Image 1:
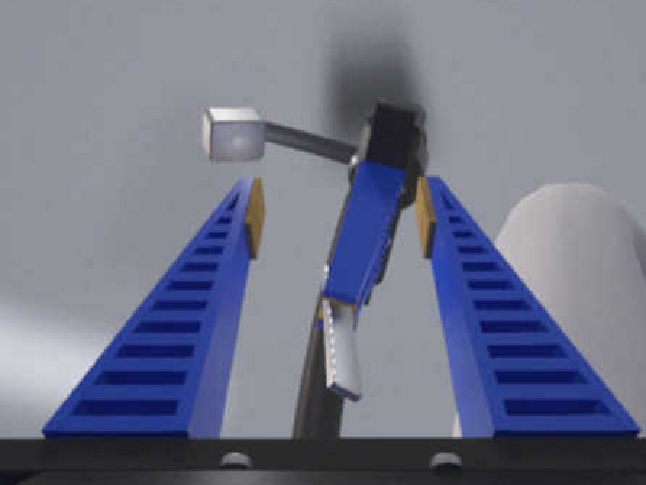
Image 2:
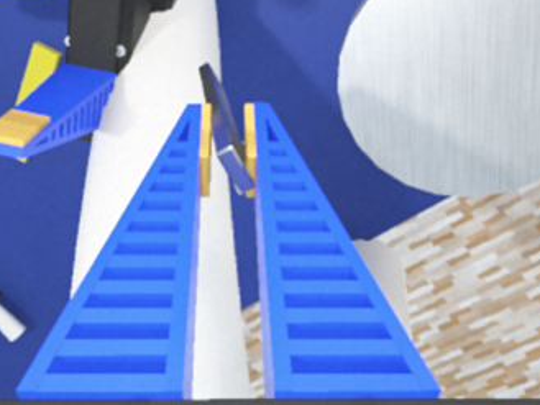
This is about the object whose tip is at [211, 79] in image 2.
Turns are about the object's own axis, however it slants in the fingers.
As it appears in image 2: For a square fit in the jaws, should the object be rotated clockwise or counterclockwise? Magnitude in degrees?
27.4° clockwise

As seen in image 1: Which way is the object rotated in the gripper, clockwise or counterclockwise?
Clockwise

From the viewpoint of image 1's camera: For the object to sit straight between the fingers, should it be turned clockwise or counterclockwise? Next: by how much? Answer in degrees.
27.4° counterclockwise

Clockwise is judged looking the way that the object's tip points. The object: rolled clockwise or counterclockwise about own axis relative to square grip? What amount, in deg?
27.4° counterclockwise
